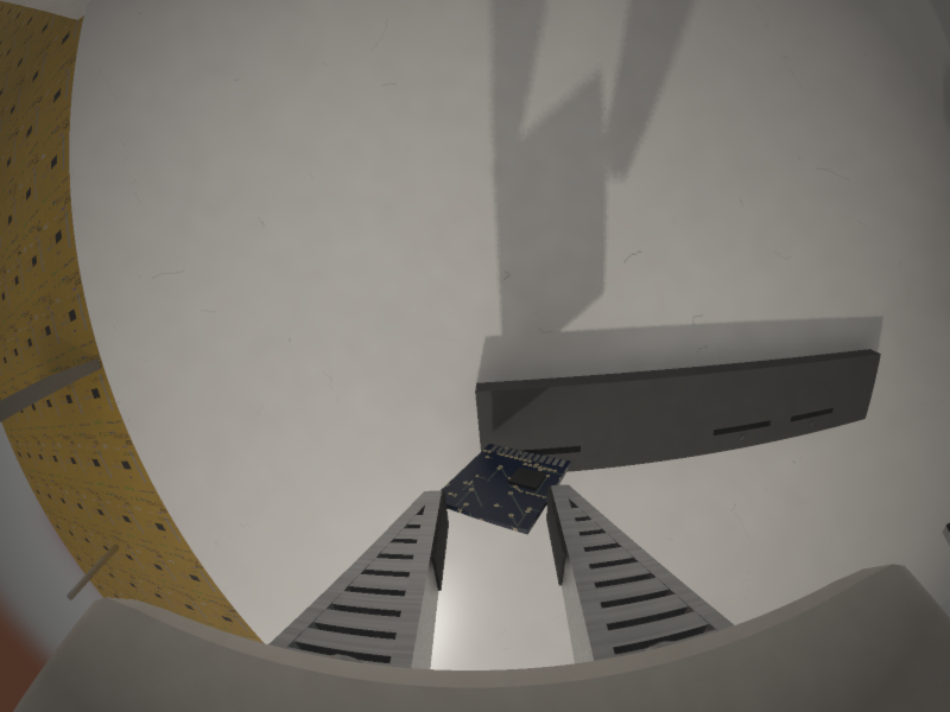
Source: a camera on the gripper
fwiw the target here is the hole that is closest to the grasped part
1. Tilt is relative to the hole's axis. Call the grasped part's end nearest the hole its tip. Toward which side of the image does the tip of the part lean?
Right

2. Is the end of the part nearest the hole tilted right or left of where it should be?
right

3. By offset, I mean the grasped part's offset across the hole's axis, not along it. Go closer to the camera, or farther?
Farther.

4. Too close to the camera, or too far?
Too close.

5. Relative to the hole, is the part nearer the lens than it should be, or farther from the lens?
Nearer

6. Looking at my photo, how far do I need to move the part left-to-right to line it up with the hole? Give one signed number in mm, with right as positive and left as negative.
+3.2 mm

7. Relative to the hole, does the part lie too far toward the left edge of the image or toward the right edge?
It lies too far toward the left edge.

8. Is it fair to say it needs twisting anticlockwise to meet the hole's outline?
Yes

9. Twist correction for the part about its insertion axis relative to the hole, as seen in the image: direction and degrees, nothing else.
counterclockwise 1.6°
